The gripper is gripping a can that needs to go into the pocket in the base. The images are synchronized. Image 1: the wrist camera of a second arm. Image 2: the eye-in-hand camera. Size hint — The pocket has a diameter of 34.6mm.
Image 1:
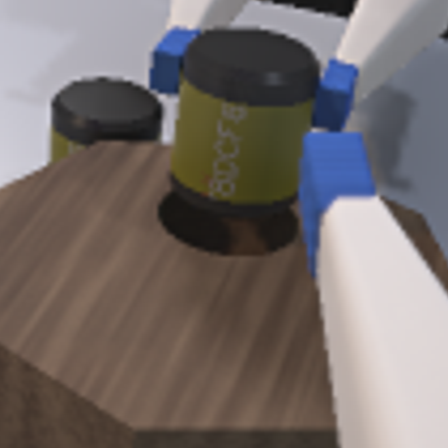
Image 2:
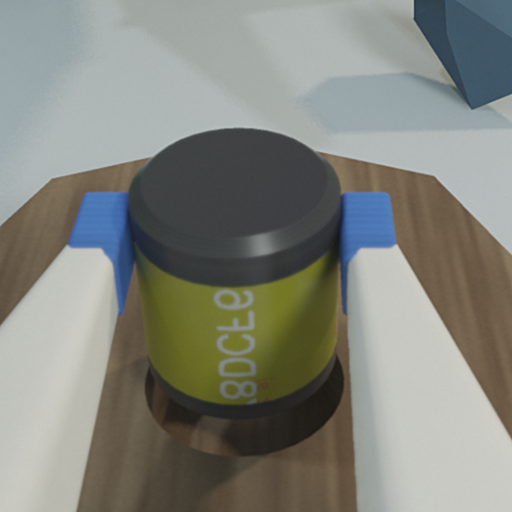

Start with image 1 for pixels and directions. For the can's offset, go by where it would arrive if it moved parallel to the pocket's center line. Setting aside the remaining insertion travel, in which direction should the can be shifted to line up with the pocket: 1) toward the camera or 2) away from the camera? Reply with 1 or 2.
1
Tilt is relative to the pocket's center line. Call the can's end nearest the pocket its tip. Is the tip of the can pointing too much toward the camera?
Yes
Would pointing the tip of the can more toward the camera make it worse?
Yes
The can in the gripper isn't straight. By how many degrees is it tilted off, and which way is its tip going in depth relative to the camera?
2°, tip toward the camera
